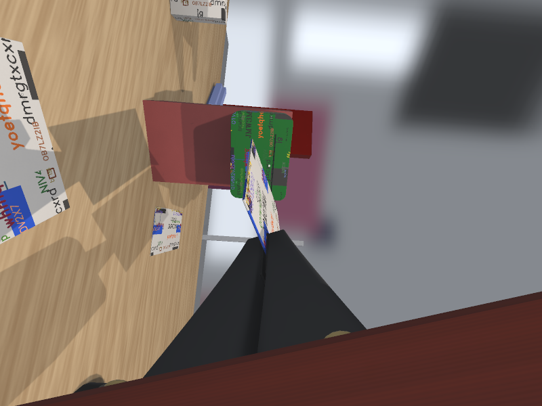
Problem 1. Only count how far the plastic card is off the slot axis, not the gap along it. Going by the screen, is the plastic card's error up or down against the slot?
The error is up on the screen.
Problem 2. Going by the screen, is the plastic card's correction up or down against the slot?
The correction is down on the screen.
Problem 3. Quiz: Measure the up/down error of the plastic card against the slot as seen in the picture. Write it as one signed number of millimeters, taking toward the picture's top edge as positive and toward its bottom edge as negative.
+4.5 mm
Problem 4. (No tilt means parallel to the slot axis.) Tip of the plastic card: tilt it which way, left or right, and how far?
2° to the right
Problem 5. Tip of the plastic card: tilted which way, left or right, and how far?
2° to the left
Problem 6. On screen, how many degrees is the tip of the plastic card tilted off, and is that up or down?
5°, up
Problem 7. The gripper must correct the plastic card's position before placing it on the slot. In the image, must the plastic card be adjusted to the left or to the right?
To the right
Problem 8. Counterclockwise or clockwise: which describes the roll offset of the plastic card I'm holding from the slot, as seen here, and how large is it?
Counterclockwise, 22°.
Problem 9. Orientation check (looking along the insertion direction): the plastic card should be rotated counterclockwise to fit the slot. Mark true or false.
False
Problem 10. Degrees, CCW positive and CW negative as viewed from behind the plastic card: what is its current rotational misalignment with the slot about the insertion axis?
22°
